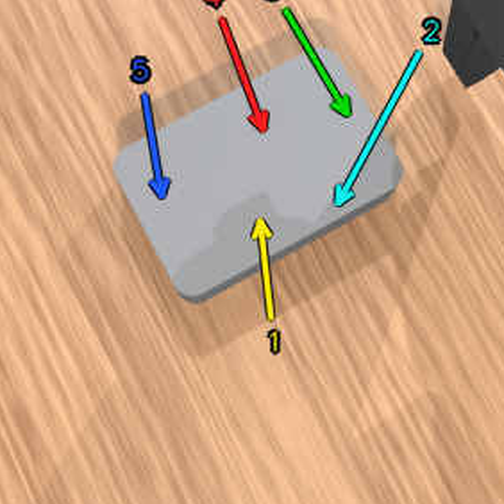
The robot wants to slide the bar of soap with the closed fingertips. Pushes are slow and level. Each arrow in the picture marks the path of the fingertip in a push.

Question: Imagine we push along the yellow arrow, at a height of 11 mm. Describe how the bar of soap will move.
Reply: It slides along with almost no turn.
